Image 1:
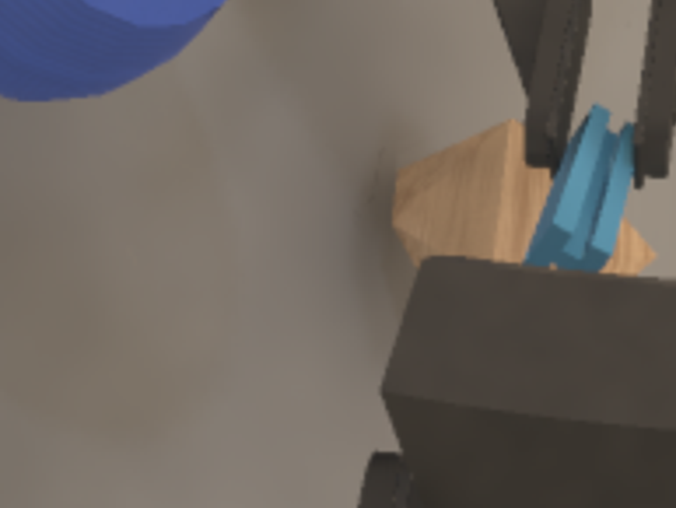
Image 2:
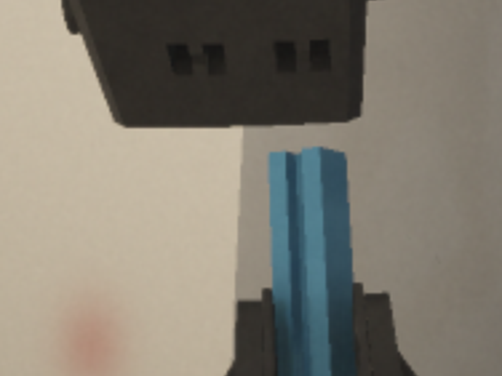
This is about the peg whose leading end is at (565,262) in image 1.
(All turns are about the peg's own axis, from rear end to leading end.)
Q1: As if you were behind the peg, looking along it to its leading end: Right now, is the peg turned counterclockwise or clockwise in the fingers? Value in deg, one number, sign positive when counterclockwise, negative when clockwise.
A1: 28.7
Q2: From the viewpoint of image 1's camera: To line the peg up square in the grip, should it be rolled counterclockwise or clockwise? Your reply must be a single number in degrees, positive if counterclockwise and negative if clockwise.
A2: 28.7
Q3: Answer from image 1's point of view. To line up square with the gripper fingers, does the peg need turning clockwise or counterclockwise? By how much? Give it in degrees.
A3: counterclockwise, 28.7 degrees
